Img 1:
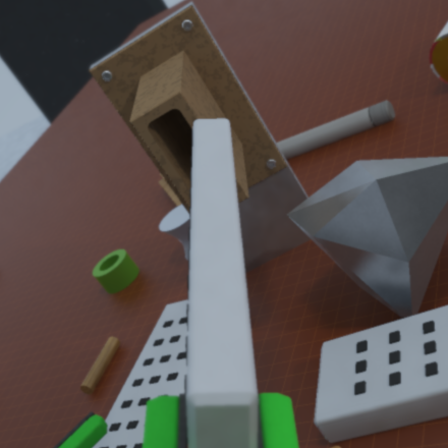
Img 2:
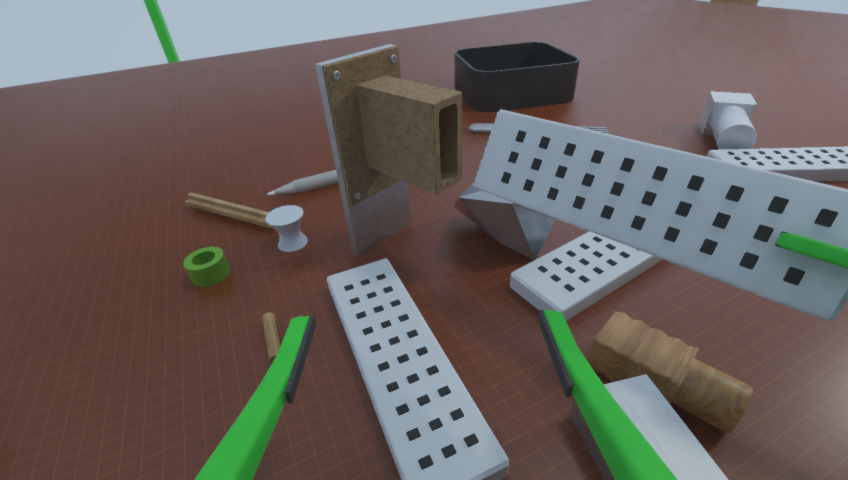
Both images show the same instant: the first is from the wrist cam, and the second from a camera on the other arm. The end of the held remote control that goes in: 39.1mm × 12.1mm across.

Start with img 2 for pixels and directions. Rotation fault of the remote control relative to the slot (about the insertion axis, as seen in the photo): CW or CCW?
CW
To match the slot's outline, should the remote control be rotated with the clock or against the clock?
against
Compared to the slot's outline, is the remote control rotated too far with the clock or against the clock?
with
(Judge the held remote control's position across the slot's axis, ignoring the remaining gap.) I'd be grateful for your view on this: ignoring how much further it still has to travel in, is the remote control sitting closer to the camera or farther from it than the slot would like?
farther
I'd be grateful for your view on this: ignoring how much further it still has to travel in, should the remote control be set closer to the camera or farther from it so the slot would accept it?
closer
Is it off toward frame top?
Yes
